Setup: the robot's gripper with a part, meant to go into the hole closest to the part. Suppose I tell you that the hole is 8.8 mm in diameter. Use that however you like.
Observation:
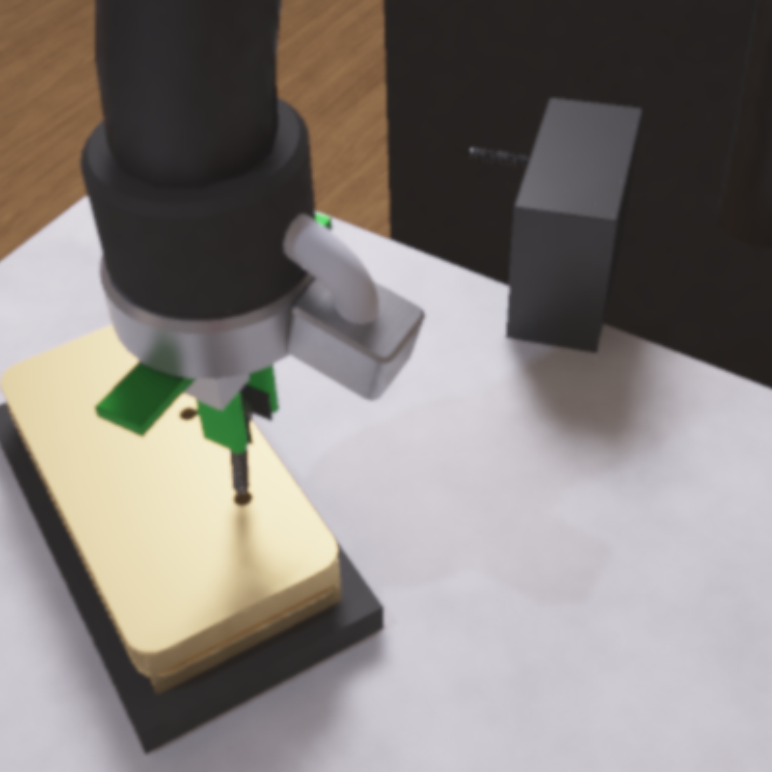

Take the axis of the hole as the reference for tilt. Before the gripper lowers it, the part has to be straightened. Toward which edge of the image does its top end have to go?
Left
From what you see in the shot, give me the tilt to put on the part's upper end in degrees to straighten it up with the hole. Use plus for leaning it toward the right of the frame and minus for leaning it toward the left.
-4°
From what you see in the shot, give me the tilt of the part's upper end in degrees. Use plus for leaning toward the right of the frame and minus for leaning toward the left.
4°
